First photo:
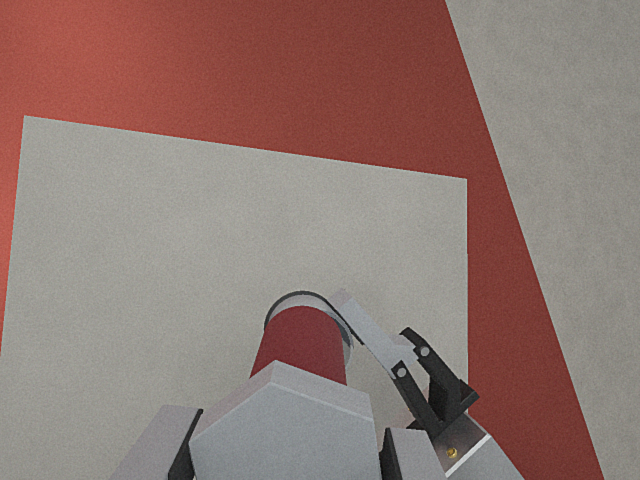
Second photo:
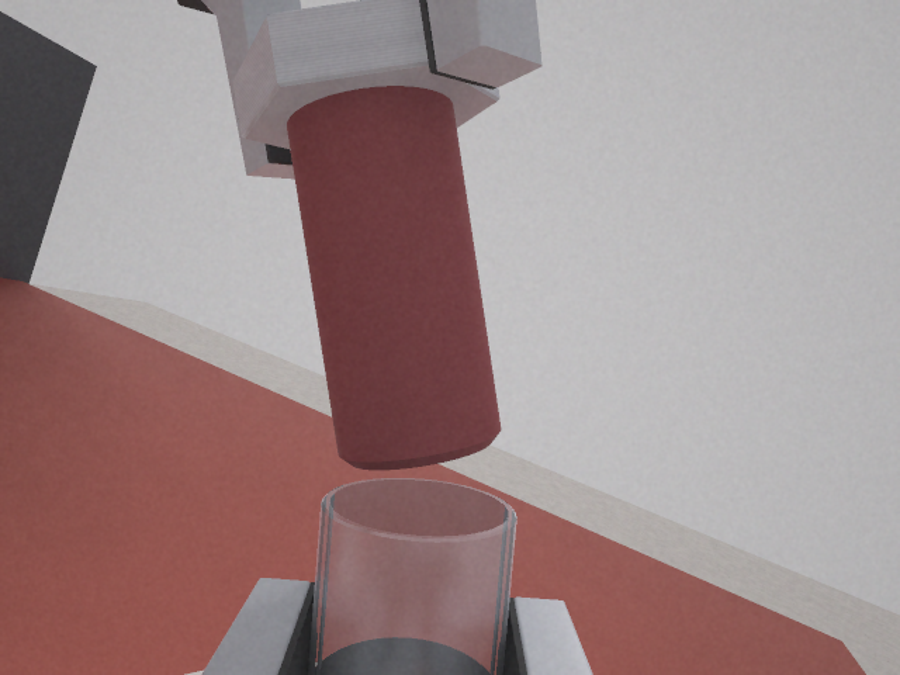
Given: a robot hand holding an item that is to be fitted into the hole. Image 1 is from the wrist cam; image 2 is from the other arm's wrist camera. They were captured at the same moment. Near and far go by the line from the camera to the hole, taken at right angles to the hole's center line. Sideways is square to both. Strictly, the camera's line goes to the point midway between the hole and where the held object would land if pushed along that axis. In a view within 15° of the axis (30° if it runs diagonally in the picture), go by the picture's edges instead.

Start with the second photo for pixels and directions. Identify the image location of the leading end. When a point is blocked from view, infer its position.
(421, 450)
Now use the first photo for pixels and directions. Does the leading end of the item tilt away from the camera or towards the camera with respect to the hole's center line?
Towards
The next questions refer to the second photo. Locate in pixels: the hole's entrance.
(419, 503)
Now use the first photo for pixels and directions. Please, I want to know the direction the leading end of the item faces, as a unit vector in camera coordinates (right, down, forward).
[0.01, -0.21, 0.98]
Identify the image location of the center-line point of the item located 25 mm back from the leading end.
(299, 373)
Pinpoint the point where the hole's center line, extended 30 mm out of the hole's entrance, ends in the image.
(328, 377)
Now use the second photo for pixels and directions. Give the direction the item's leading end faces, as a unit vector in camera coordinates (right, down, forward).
[0.15, 0.99, 0.03]
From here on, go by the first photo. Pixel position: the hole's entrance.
(313, 350)
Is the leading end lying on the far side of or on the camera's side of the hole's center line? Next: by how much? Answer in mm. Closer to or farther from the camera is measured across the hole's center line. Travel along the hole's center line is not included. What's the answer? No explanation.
8.3 mm to the camera's side
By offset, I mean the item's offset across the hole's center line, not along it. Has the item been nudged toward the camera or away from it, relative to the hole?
Toward it
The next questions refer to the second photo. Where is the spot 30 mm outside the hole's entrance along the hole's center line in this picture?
(434, 333)
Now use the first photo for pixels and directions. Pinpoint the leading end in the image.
(302, 341)
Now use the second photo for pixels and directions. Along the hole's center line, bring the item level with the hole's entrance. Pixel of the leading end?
(418, 489)
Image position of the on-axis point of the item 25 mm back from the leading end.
(401, 319)
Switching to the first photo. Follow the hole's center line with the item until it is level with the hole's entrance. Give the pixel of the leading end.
(299, 335)
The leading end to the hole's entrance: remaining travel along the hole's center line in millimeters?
7.6 mm
